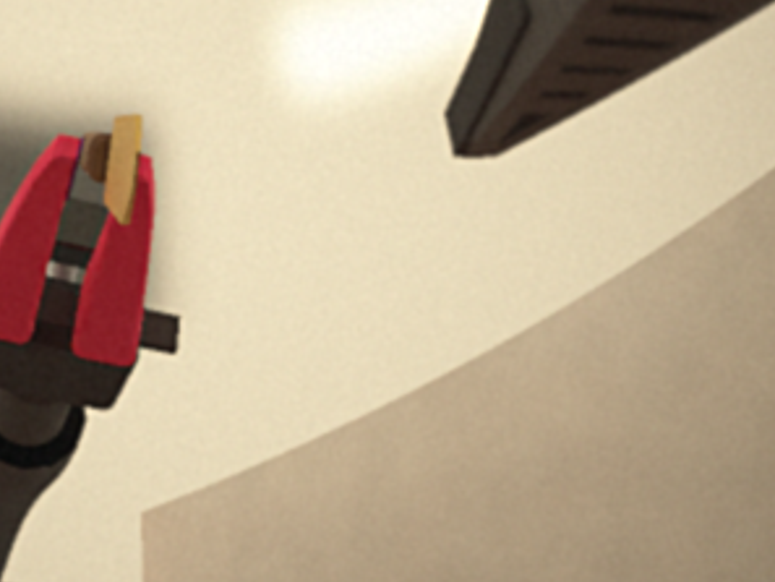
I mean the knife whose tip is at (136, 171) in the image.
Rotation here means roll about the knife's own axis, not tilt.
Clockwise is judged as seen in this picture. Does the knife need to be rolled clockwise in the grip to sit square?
yes
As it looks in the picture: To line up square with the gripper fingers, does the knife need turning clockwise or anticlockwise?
clockwise
